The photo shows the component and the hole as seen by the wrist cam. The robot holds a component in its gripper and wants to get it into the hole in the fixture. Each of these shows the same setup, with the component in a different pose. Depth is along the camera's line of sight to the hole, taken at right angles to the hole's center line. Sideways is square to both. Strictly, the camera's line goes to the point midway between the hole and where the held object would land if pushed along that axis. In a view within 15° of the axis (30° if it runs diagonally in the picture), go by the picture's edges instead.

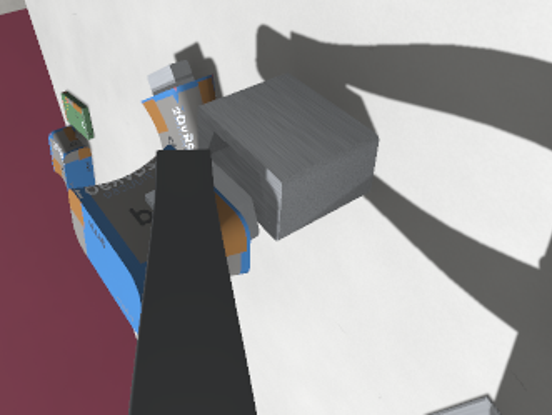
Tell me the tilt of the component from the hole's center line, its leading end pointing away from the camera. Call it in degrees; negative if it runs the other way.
+1
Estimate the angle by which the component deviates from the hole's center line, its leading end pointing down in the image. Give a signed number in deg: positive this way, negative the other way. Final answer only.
-2
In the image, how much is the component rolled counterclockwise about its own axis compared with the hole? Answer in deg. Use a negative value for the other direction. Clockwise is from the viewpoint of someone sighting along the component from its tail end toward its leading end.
+1
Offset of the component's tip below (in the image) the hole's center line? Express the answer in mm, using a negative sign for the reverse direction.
+5
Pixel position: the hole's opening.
[235, 169]
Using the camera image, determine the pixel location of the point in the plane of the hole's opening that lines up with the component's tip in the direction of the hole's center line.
[236, 188]

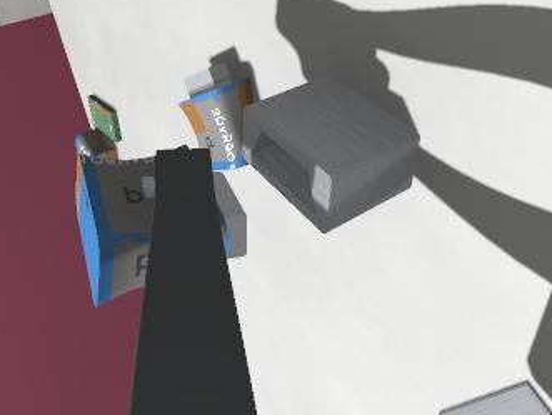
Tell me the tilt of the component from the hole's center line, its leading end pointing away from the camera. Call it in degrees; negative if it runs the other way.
-3
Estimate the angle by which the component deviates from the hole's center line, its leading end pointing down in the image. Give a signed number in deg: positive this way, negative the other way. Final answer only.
+16
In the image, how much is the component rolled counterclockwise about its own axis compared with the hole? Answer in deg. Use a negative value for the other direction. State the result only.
+1
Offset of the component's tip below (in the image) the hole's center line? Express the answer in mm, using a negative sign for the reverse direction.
+4
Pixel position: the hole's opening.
[282, 166]
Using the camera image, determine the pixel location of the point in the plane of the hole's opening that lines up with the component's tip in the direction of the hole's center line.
[289, 179]
